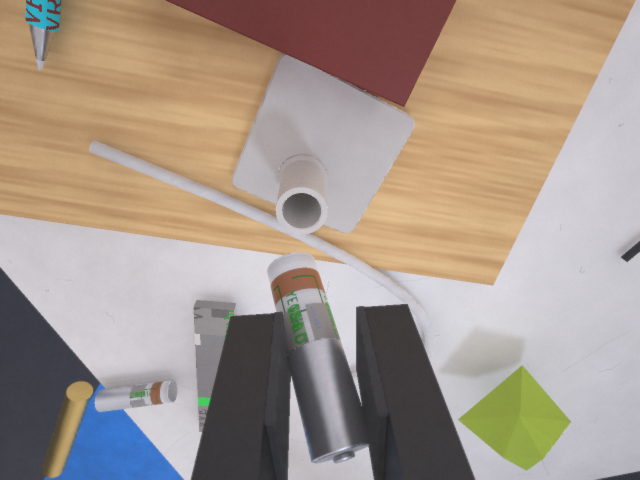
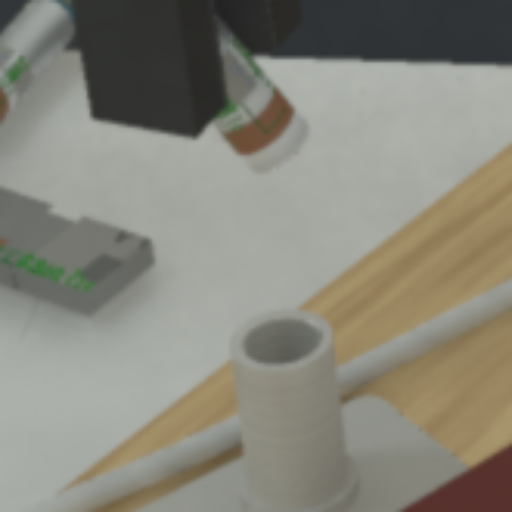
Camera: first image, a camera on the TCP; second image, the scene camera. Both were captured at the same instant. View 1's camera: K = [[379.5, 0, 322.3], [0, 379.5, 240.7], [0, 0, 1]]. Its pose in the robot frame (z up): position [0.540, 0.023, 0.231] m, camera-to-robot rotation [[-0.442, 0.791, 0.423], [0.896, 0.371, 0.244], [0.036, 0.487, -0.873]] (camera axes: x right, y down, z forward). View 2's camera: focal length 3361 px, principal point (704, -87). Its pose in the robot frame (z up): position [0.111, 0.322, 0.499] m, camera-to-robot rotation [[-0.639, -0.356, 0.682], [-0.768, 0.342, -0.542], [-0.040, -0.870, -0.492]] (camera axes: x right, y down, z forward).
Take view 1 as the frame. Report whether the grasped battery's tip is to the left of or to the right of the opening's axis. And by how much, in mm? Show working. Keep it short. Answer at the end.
Tip at (290, 265), opening at (301, 211)
Gap along the axis ≈ 45.7 mm
Pushed straight in, it lands at (295, 203)
Its miss has a component of 6.9 px to the left
Scale that way ≈ 2.51 px/mm
Offset = 6.9 / 2.51 = 2.7 mm
Answer: 2.7 mm left

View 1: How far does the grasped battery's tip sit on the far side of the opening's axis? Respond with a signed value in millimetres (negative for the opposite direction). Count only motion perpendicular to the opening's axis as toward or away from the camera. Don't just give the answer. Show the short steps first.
View 1: tip at (290, 265), opening at (301, 211)
View 2: tip at (280, 148), opening at (281, 339)
Let g be the gap along the axis, d the offset away from view 1's camera, and s the offset to the right in view 1
s ≈ -2.7 mm
In view 1 it looks 15.8 mm out along the axis: 0.42 g + 0.91 d + 0.02 s = 15.8
In view 2 it looks 36.9 mm out along the axis: 0.81 g + 0.37 d - 0.46 s = 36.9
Solving: g = 45.7 mm, d = -3.7 mm
Answer: -3.7

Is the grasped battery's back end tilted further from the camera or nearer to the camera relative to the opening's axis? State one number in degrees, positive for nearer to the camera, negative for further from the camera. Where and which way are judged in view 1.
-25

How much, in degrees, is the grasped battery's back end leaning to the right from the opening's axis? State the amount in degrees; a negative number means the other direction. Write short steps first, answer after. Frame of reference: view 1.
Tip at (290, 265)
50 mm back along its center line: (343, 453)
If it were straight, that would be at (280, 419)
The difference has a component of 69.2 px to the right
At about 5.04 px/mm, that's 69.2 / 5.04 = 13.7 mm
Its back end leans asin(13.7 / 50) = 16° that way, so its tip points to the left
Answer: 16
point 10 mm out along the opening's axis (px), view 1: (301, 222)
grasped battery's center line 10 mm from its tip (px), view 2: (250, 113)
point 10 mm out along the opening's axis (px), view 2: (276, 299)
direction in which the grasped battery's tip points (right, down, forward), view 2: [0.52, 0.72, 0.46]
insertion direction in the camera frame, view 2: [0.04, 0.87, 0.49]
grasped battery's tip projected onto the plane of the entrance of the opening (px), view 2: (303, 336)
